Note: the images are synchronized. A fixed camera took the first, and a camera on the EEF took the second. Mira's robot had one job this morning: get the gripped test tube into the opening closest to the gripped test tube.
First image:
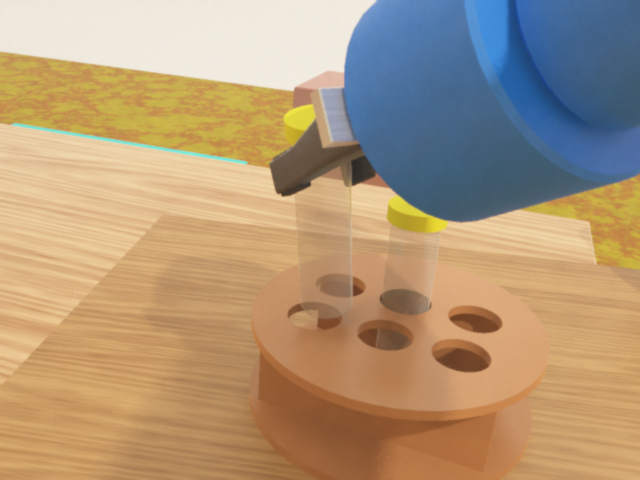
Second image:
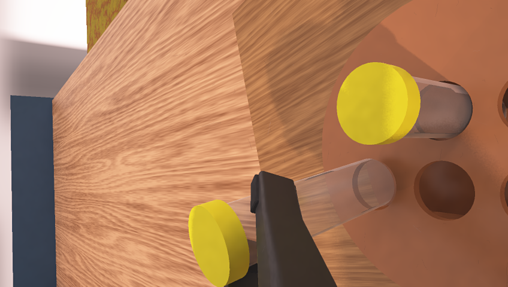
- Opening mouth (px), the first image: [314, 315]
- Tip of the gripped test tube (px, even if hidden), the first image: [326, 304]
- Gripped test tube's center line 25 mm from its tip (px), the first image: [325, 264]
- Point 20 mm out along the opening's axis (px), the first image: [317, 281]
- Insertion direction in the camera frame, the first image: [-0.07, 0.91, 0.40]
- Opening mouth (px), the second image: [373, 184]
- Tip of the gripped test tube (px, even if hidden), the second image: [373, 182]
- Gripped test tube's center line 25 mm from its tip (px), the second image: [342, 193]
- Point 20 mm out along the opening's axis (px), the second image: [350, 187]
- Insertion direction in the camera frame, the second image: [0.80, -0.01, 0.60]
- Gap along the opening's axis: 7.0 mm
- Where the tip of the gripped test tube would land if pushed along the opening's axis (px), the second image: [381, 181]
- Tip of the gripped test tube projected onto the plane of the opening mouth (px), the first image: [325, 315]
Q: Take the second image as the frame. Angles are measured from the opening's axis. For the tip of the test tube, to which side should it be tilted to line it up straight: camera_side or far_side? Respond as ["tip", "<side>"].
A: ["tip", "far_side"]
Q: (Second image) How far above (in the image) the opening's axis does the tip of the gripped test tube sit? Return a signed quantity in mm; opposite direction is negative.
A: 1.5
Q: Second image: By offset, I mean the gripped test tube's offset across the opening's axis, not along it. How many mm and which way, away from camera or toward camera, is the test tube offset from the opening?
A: 5.6 mm toward the camera.
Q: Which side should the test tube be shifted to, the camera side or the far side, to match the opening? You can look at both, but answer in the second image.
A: The far side, 5.6 mm.
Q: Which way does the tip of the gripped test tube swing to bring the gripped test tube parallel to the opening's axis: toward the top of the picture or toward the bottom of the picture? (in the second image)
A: Down
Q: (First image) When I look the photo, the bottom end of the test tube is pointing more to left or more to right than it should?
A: right
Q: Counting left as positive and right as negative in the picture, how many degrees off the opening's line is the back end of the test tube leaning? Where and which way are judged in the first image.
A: 6°
